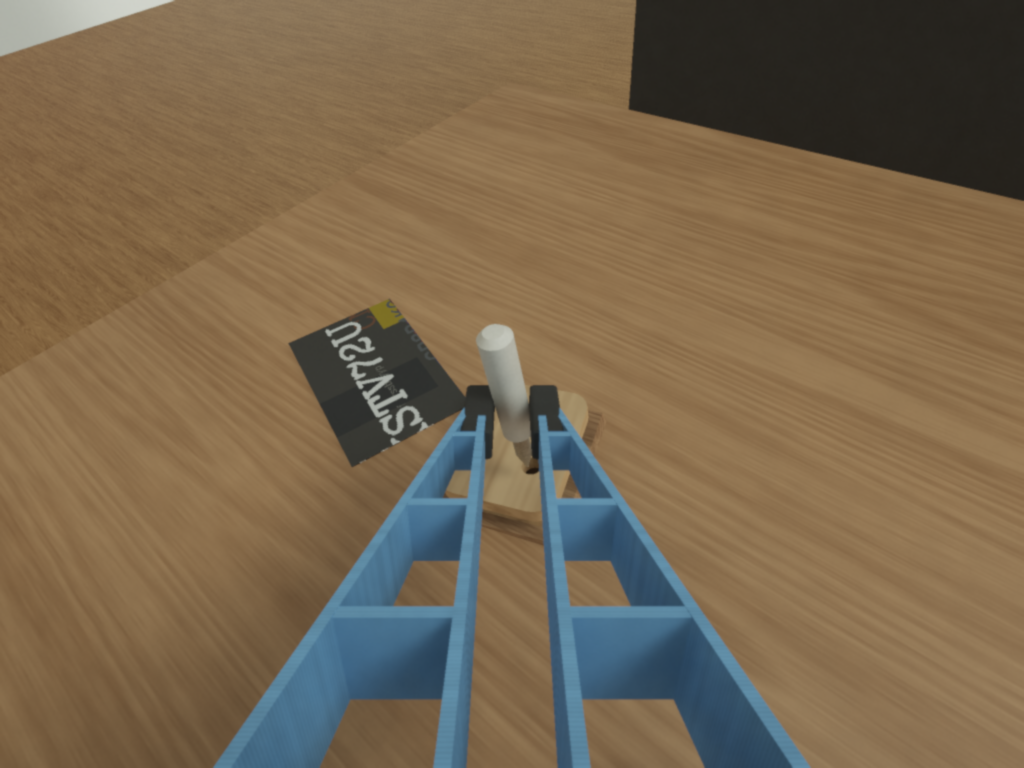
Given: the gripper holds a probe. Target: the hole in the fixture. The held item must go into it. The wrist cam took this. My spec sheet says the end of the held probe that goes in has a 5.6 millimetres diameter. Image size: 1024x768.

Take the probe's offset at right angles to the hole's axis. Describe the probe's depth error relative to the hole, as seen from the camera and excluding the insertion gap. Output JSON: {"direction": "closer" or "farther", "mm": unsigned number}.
{"direction": "closer", "mm": 3.7}
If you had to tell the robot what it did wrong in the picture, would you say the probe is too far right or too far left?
I'd say it's too far left.
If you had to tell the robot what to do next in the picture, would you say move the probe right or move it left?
I'd say move it right.
